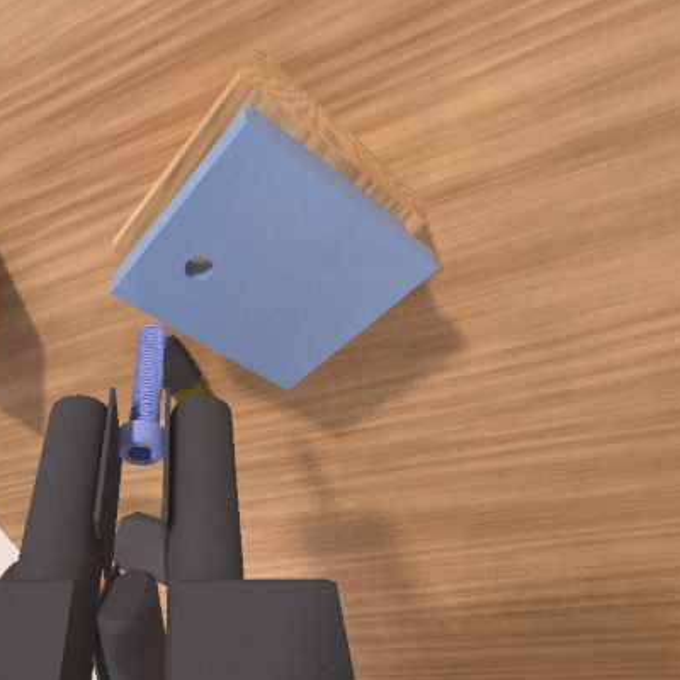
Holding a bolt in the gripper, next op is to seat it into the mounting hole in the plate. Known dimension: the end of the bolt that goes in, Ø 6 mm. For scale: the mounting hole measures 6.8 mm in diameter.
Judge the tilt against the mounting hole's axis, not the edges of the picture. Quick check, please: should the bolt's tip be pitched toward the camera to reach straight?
No
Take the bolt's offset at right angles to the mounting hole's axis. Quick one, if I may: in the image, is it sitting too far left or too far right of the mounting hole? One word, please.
left
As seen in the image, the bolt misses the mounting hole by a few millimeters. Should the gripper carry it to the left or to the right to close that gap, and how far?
To the right, 9.7 mm
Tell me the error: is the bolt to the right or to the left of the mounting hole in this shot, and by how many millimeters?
To the left, 9.7 millimeters
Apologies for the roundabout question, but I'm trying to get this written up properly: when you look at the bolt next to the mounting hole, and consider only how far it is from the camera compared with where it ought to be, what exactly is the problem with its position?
It's too far from the camera
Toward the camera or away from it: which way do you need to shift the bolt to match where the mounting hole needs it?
Toward
